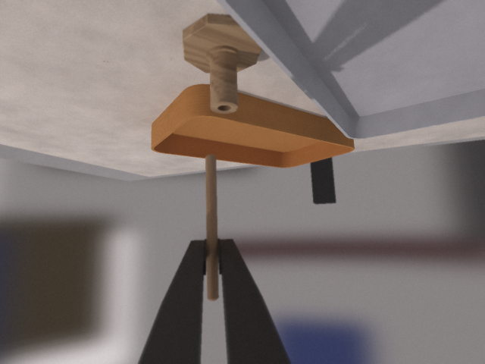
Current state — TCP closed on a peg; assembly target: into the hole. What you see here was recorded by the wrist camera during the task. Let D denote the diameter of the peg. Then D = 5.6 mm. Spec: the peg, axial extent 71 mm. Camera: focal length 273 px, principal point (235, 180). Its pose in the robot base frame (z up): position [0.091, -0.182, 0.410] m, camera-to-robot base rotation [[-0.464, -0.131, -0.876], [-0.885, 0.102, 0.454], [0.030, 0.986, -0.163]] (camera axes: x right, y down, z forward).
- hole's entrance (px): (224, 108)
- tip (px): (210, 155)
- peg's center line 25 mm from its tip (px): (211, 203)
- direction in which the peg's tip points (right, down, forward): [-0.03, -0.99, 0.16]
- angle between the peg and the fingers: 67.3 degrees
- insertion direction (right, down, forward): [-0.03, -0.99, 0.16]
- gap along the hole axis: 28 mm
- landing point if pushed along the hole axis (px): (209, 105)
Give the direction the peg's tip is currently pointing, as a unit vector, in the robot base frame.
[0.00, 0.00, -1.00]
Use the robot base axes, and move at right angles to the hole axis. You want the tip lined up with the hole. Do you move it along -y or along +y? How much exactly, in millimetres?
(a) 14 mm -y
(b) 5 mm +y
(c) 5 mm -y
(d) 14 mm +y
c
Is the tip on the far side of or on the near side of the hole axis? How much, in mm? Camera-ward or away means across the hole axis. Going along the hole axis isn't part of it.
4 mm to the near side
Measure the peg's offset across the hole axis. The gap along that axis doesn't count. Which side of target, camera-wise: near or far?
Near.
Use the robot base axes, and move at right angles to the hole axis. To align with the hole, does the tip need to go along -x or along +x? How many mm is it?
7 mm -x
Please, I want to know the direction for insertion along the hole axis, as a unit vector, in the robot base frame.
[0.00, 0.00, -1.00]
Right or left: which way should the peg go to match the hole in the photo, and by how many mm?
Right, 8 mm
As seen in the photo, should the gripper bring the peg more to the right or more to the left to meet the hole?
It should bring it more to the right.
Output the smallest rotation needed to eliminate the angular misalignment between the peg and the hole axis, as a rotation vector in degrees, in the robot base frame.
[0, 0, 0]
